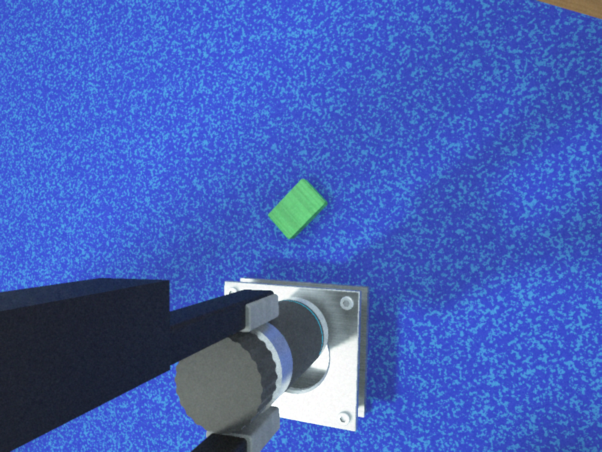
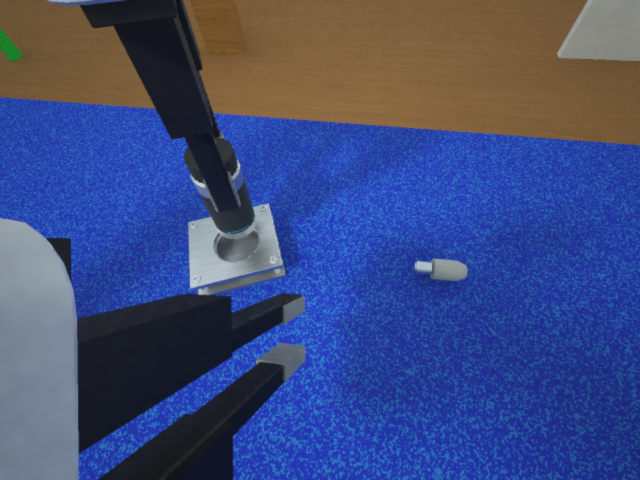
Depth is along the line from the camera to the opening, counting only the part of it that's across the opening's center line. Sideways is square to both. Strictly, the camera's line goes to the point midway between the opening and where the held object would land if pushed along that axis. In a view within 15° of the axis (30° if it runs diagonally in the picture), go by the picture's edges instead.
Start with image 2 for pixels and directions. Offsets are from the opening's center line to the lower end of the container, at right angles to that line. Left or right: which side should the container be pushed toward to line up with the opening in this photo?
left
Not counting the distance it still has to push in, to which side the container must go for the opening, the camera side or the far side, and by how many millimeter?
To the camera side, 11.5 mm.
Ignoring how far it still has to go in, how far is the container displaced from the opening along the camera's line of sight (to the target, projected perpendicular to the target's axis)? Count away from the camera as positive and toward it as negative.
+11.5 mm
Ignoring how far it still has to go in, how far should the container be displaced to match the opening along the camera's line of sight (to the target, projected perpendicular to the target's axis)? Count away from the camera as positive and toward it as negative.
-11.5 mm
